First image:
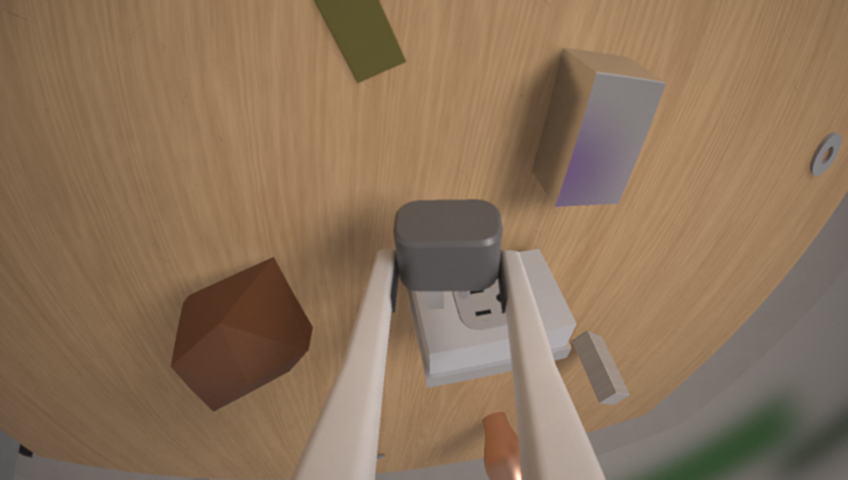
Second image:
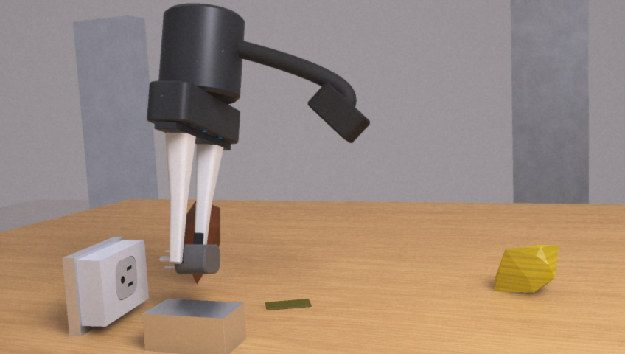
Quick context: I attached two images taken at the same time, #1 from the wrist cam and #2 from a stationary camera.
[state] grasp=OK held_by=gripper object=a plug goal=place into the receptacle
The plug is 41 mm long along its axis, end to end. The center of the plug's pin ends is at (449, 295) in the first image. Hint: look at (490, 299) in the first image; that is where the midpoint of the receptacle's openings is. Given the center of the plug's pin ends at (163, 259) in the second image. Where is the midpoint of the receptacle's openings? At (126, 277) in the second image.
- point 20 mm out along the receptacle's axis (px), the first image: (495, 271)
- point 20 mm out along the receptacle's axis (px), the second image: (150, 278)
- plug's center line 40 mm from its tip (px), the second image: (211, 259)
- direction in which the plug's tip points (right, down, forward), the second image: [-0.98, 0.03, 0.19]
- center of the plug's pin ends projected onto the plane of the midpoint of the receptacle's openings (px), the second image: (139, 259)
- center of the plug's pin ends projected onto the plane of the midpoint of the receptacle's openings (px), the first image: (447, 324)
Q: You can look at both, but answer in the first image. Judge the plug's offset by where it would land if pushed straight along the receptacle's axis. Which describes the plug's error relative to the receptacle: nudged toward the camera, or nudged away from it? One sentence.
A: It's nudged toward the camera.
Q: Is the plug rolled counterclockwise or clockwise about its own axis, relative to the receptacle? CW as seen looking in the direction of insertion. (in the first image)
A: clockwise
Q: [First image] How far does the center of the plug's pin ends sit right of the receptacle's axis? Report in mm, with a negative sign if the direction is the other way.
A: -17.8
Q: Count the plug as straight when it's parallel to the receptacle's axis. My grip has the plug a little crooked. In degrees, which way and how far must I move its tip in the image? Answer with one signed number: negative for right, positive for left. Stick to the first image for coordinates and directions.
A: 2°
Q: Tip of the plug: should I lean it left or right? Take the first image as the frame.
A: Left.
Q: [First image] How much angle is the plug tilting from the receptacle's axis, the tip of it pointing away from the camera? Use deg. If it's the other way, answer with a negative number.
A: 1
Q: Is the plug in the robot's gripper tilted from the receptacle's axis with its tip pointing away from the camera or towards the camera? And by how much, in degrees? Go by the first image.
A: away, 1°
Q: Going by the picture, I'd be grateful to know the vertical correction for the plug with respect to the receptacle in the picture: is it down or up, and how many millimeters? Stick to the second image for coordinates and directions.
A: Down, 14.6 mm
